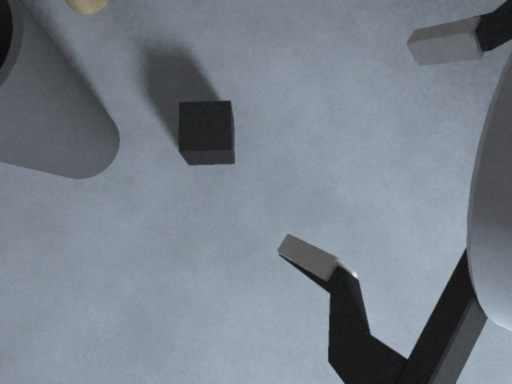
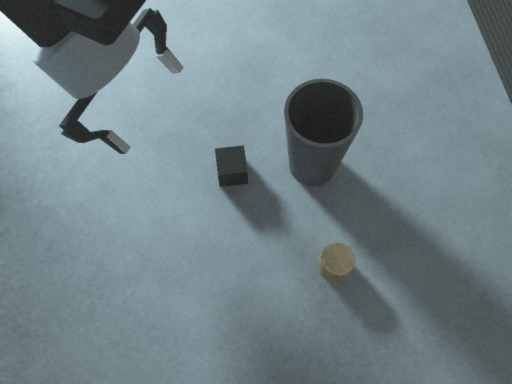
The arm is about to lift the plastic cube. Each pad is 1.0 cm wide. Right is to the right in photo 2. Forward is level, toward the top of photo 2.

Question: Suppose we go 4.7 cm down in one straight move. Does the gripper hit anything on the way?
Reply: No
